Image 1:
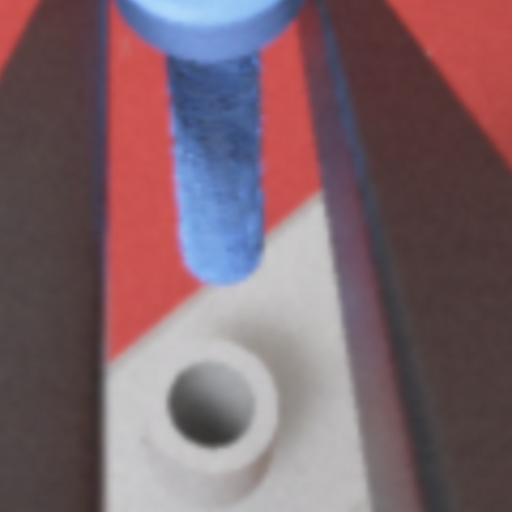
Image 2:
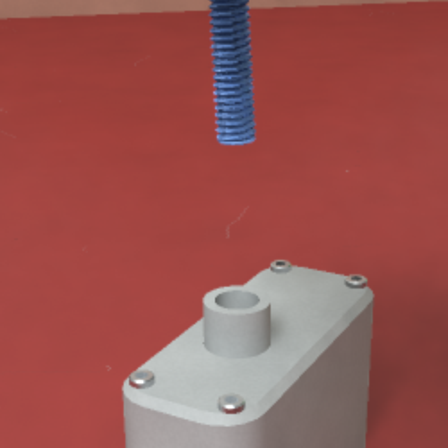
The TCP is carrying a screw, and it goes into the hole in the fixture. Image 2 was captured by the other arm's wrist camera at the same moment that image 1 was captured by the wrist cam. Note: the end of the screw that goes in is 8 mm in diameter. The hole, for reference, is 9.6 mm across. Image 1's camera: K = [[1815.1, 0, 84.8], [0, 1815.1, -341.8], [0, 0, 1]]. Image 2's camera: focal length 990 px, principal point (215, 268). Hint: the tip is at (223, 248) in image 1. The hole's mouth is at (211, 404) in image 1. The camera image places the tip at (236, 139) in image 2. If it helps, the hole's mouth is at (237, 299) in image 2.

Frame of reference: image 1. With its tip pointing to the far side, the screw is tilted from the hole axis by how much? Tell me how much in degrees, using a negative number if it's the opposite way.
+1
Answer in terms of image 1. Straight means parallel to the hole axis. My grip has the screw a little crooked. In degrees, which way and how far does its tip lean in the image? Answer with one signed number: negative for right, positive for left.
-3°
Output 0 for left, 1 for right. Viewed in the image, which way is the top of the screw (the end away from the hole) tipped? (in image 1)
0
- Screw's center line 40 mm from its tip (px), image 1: (210, 11)
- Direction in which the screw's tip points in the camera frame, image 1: [0.08, 0.70, 0.71]
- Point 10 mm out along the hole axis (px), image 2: (236, 256)
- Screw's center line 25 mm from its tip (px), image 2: (229, 12)
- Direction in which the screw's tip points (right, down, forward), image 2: [0.06, 0.91, 0.42]
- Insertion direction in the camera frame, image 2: [0.01, 0.92, 0.39]
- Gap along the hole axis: 35 mm
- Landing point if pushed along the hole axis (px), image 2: (237, 299)
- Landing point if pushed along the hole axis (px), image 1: (212, 400)
